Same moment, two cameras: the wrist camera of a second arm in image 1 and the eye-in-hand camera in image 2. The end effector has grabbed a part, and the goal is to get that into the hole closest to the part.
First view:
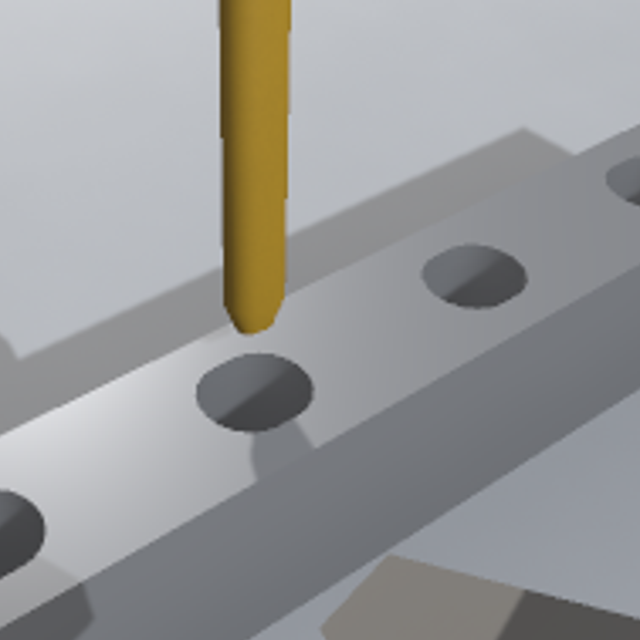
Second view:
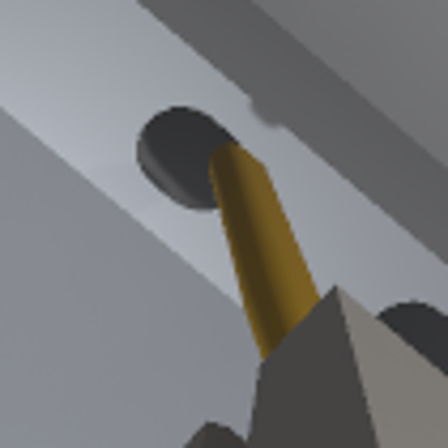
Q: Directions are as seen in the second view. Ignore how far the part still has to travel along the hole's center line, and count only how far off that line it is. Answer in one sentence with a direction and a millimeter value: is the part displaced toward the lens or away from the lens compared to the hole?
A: It is displaced 3.6 mm toward the lens.
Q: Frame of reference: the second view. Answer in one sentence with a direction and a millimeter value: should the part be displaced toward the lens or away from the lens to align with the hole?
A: It should be displaced 3.6 mm away from the lens.
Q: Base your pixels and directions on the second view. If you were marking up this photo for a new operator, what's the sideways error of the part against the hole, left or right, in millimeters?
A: Right, 6.0 mm
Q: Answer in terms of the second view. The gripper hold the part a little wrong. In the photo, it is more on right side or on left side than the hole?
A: Right side
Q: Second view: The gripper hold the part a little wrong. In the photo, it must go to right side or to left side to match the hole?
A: Left side
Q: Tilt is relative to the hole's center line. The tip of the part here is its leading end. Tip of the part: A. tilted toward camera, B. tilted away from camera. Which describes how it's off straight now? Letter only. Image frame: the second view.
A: B
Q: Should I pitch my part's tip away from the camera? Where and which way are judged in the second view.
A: No.
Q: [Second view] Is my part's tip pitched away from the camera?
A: Yes.
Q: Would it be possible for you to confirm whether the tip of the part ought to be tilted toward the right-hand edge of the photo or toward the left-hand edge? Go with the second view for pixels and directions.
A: It ought to be tilted toward the right-hand edge.
